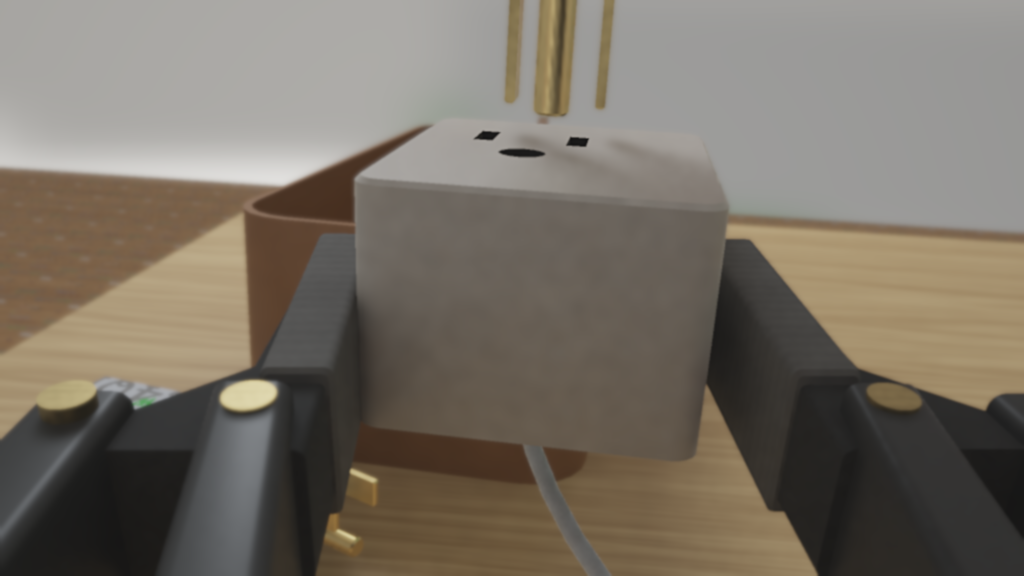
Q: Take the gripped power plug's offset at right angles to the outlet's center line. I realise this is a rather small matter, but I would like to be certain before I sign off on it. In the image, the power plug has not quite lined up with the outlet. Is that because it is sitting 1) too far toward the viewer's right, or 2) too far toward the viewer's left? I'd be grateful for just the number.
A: 1

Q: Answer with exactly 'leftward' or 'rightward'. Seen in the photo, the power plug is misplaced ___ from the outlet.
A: rightward

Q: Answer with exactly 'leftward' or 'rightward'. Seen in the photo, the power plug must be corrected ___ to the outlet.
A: leftward

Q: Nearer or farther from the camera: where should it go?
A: nearer
